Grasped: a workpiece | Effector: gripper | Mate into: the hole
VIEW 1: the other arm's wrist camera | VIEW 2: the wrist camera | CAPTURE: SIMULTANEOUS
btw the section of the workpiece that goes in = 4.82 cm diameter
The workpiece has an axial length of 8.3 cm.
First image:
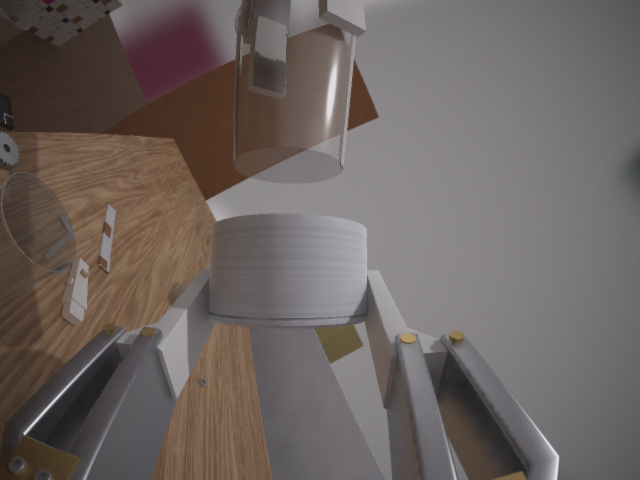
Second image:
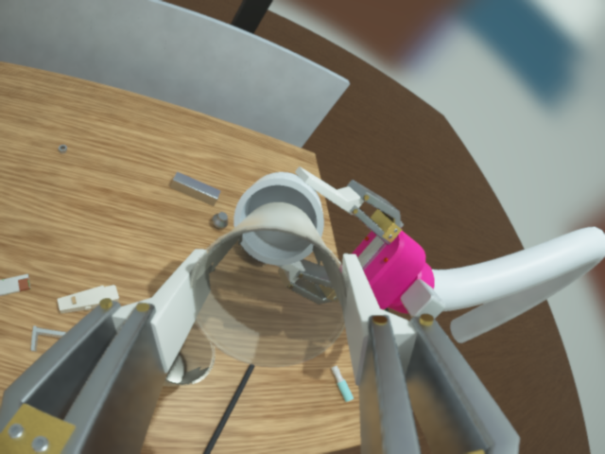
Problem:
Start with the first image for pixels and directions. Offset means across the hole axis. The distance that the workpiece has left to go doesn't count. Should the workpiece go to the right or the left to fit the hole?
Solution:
It should go to the right.

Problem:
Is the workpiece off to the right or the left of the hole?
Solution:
It's off to the left.

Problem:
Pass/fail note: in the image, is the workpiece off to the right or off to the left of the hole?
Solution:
Off to the left

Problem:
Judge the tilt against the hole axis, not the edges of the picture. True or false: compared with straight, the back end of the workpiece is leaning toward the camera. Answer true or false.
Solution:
true

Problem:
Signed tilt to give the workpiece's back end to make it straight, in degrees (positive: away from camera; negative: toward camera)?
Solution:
+2°

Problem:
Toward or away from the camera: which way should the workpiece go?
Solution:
Away from the camera
